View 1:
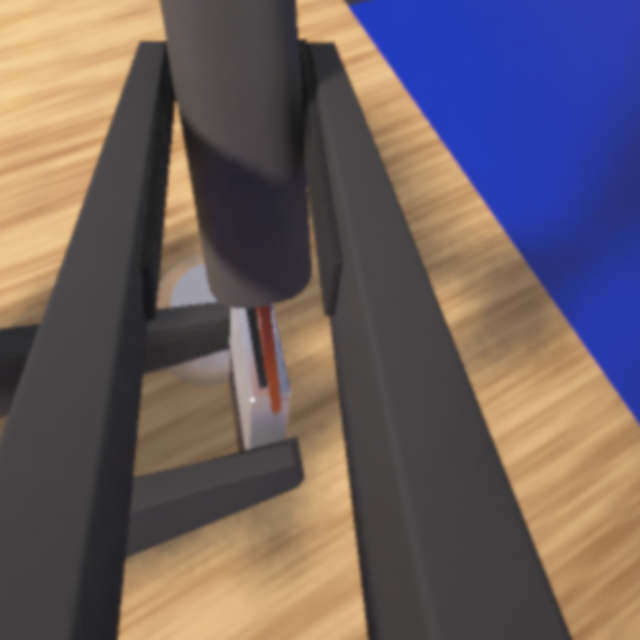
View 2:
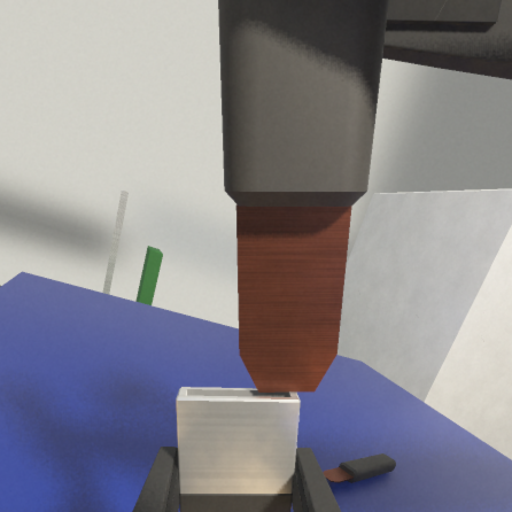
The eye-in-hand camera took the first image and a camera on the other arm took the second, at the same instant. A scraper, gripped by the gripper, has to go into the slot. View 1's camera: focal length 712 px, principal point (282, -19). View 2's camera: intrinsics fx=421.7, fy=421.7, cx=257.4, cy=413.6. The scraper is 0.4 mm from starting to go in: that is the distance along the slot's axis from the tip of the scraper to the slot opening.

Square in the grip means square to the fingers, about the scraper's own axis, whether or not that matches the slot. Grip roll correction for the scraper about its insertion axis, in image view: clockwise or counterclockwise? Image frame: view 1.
clockwise
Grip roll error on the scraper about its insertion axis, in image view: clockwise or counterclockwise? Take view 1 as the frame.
counterclockwise
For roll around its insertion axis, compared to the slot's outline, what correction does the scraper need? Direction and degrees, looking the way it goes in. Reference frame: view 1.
Counterclockwise 2°
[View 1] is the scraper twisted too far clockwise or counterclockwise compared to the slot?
clockwise
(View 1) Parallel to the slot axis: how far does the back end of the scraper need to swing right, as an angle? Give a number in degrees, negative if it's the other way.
7
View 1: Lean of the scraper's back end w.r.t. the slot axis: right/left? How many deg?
left, 7°
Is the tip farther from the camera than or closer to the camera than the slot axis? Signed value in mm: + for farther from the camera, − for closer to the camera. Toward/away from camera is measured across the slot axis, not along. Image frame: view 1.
-9
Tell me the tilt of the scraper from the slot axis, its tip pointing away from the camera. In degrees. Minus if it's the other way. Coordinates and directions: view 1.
-1
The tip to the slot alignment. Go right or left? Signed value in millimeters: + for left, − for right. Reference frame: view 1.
3
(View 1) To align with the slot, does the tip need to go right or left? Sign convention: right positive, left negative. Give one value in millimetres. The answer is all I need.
-3
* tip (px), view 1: (271, 381)
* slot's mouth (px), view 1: (259, 331)
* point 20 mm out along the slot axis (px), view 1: (263, 259)
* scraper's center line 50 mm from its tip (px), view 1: (245, 161)
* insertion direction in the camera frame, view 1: [-0.05, 0.85, 0.52]
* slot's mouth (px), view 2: (238, 393)
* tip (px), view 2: (286, 391)
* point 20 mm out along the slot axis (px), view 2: (241, 286)
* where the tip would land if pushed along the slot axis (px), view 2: (286, 393)
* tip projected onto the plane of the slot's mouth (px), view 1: (271, 383)
